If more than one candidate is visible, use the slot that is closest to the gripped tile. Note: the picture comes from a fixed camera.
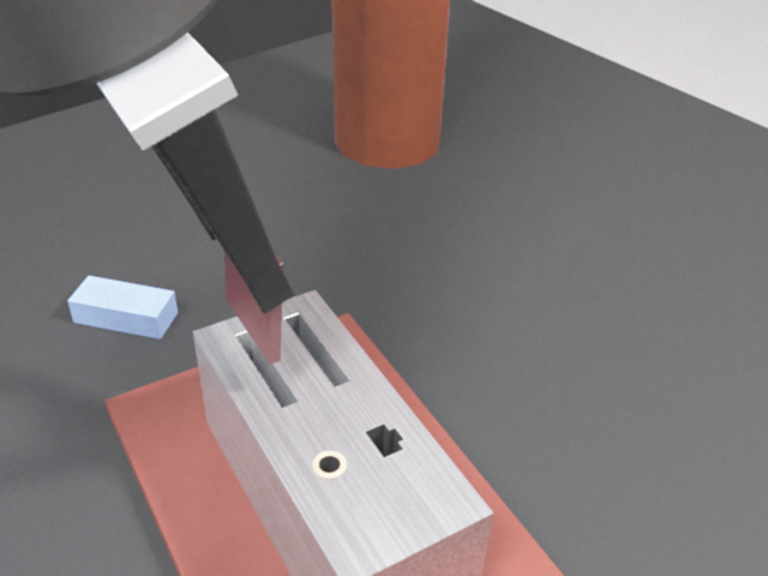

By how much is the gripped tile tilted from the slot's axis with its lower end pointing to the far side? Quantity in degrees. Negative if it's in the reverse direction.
-2
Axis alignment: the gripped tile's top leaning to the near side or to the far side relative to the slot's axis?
Far side
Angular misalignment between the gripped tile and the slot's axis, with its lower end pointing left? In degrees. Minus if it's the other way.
4
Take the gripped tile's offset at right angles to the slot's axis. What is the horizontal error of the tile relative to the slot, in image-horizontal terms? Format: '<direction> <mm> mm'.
left 3.5 mm
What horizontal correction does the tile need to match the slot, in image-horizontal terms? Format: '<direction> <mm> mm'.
right 3.5 mm
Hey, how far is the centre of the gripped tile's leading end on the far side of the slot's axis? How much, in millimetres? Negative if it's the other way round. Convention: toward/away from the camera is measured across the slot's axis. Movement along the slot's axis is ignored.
3.4
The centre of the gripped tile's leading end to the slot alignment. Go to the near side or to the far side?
Near side
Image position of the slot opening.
(265, 367)
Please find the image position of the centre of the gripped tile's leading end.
(251, 329)
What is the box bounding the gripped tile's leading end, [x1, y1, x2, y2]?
[225, 296, 280, 364]
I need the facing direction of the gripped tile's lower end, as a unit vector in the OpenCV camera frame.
[-0.10, 0.80, 0.59]
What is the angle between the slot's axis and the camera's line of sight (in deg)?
45 degrees
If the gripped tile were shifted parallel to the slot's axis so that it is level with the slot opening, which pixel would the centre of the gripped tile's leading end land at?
(254, 361)
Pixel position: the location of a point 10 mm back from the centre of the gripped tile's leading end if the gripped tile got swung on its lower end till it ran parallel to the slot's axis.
(249, 307)
